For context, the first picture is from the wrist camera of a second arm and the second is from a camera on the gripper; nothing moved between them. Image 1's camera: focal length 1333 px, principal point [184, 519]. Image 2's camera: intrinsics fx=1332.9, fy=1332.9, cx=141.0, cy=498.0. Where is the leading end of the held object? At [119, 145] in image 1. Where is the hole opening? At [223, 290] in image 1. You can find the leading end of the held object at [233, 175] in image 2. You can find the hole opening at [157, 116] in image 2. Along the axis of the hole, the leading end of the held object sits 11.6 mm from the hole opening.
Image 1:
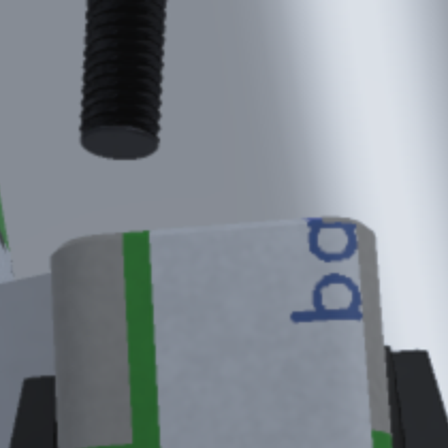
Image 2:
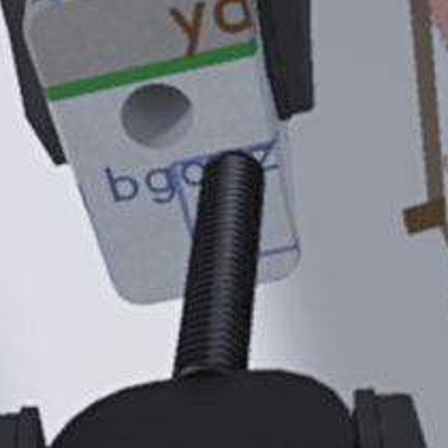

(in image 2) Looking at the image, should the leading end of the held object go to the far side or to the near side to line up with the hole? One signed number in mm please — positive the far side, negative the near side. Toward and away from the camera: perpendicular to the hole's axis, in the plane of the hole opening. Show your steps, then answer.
Image 2: tip at [233, 175], hole at [157, 116]
Image 1: tip at [119, 145], hole at [223, 290]
Let g be the gap along the axis, d the offset away from image 2's camera, and s the offset to the right in image 2
s ≈ 6.9 mm
In image 2 it looks 5.0 mm out along the axis: 0.52 g + 0.85 d - 0.04 s = 5.0
In image 1 it looks 10.8 mm out along the axis: 0.96 g - 0.29 d - 0.07 s = 10.8
Solving: g = 11.5 mm, d = -0.8 mm
=> 0.8
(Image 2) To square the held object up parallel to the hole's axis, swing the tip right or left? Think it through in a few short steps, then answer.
Tip at [233, 175]
30 mm back along its center line: [205, 410]
If it were straight, that would be at [246, 408]
The difference has a component of 40.9 px left
At about 13.52 px/mm, that's 40.9 / 13.52 = 3.0 mm
Its tail end leans asin(3.0 / 30) = 6° that way, so its tip points right
=> Left
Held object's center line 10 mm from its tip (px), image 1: [126, 14]
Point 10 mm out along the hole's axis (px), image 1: [215, 155]
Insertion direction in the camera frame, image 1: [0.05, 0.99, -0.13]
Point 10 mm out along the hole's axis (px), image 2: [156, 176]
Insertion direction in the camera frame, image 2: [0.02, -0.74, 0.68]
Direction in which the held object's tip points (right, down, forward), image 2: [0.12, -0.74, 0.66]
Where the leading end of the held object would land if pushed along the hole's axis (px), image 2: [230, 106]
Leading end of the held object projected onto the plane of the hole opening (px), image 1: [126, 300]
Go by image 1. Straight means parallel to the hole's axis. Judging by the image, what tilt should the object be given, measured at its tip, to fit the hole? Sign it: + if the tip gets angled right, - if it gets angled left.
6°
